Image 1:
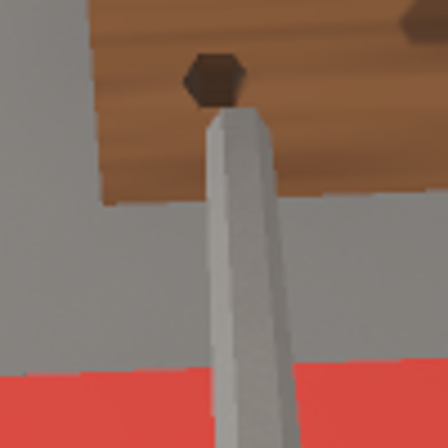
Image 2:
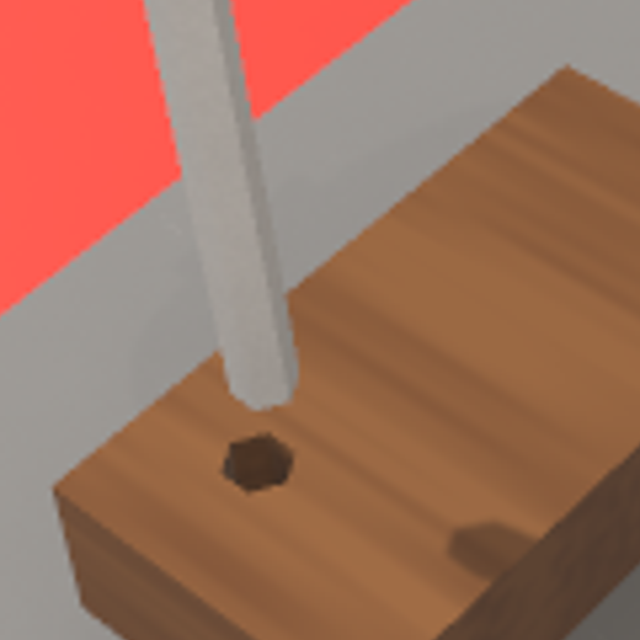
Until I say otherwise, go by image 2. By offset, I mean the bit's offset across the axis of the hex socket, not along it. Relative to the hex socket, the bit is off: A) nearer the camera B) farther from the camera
A
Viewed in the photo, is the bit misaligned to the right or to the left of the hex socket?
Right
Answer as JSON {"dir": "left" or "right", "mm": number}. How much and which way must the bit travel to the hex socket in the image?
{"dir": "left", "mm": 1.5}
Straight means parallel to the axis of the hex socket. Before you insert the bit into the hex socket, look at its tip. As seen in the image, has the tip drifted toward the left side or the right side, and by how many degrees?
The right side, 2.2 degrees
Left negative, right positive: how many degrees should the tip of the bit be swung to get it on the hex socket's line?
-2.2°
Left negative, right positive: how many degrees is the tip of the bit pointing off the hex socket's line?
2.2°
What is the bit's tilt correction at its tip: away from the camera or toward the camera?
The tip needs 1.5° toward the camera.
